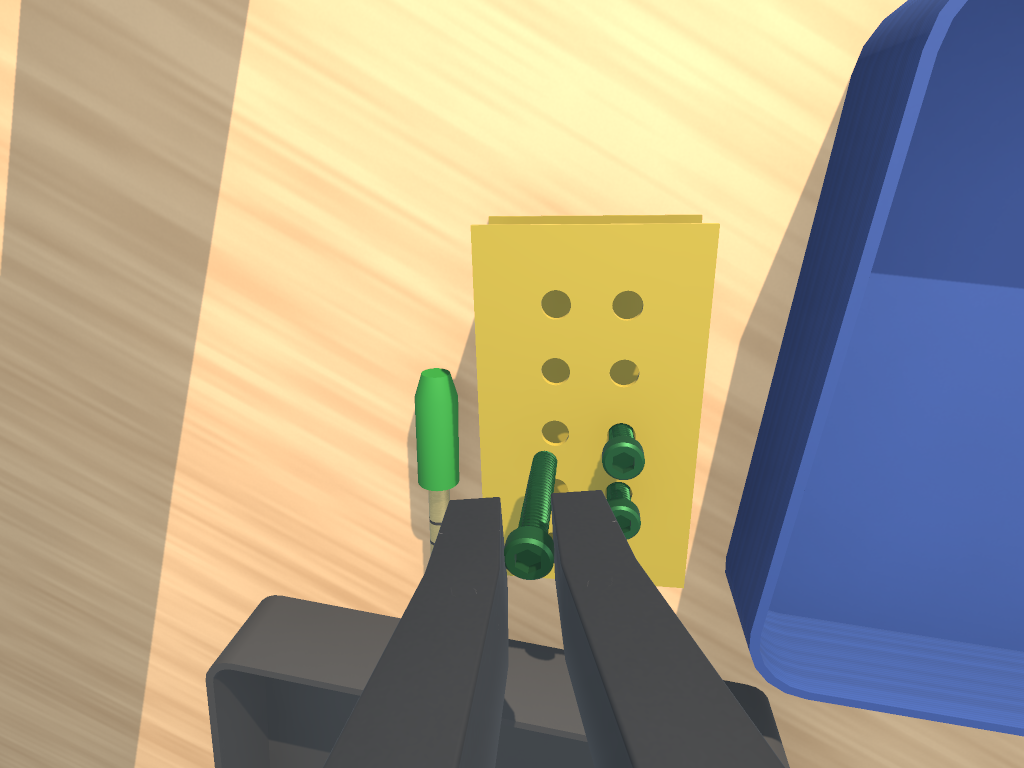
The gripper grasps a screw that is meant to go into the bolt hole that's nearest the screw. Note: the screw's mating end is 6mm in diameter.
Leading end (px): (545, 461)
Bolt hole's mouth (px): (555, 433)
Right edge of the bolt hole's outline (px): (568, 435)
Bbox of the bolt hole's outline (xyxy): [541, 420, 568, 445]
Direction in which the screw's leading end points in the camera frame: [0.13, -0.38, 0.92]
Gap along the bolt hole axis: 8 mm
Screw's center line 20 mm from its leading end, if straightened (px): (536, 507)
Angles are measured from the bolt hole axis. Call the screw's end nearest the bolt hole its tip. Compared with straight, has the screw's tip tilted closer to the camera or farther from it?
Closer to the camera.
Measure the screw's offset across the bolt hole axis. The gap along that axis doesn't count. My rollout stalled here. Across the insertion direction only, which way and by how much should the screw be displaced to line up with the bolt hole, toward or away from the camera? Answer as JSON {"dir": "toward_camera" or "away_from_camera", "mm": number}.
{"dir": "toward_camera", "mm": 4}
